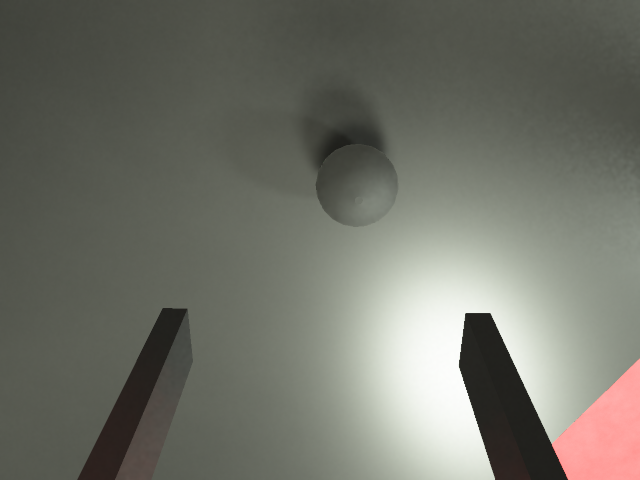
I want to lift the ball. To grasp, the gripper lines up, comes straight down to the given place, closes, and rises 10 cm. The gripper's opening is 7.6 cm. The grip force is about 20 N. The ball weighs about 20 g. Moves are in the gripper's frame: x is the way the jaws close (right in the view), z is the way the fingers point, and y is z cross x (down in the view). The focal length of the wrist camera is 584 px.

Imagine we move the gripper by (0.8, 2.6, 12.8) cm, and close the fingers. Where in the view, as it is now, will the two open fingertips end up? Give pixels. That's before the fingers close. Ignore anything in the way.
(267, 232) and (419, 234)

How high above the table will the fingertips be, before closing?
2.4 cm

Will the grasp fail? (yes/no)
yes
